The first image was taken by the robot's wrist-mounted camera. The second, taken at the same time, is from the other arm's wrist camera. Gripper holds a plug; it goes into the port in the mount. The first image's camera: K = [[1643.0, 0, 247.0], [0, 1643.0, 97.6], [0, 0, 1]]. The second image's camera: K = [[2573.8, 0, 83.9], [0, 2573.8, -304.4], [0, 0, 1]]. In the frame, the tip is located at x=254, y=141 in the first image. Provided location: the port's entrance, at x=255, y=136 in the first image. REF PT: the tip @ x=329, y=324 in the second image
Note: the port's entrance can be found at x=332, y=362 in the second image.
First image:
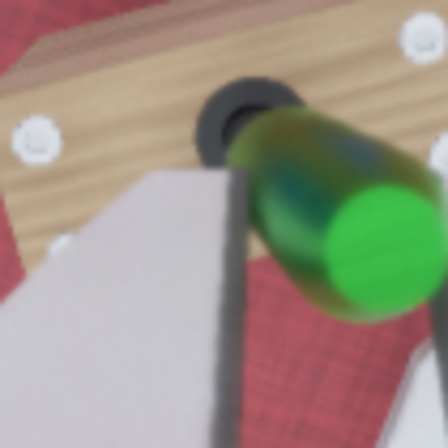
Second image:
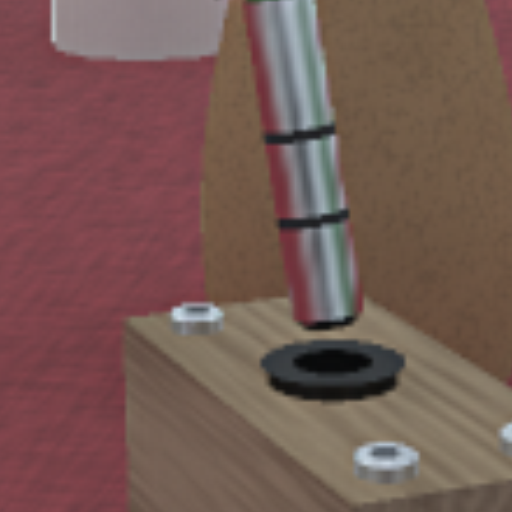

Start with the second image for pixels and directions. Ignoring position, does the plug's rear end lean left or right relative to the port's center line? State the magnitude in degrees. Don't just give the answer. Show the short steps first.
Tip at x=329, y=324
20 mm back along its center line: x=293, y=98
If it were straight, that would be at x=323, y=100
The difference has a component of 29.6 px left
At about 11.4 px/mm, that's 29.6 / 11.4 = 2.6 mm
Its rear end leans asin(2.6 / 20) = 7° that way, so its tip points right
Final answer: 7 degrees left
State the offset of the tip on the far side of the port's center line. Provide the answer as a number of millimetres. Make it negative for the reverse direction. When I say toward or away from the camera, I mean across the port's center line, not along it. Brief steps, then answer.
Tip at x=329, y=324, port at x=332, y=362
Gap along the axis ≈ 3.4 mm
Pushed straight in, it lands at x=331, y=362
Its miss has a component of 0.3 px closer to the camera
Scale that way ≈ 3.58 px/mm
Offset = 0.3 / 3.58 = 0.1 mm
Final answer: -0.1
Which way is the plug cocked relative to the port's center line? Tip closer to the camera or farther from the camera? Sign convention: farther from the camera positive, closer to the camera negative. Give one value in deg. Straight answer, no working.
-6
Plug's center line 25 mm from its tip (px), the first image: x=286, y=167
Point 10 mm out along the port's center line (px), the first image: x=253, y=156
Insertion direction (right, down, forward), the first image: [0.02, -0.18, 0.98]
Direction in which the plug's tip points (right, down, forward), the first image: [-0.11, -0.06, 0.99]
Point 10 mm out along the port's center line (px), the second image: x=329, y=250
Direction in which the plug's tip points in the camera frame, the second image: [0.15, 0.99, -0.07]
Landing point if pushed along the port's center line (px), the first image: x=254, y=135
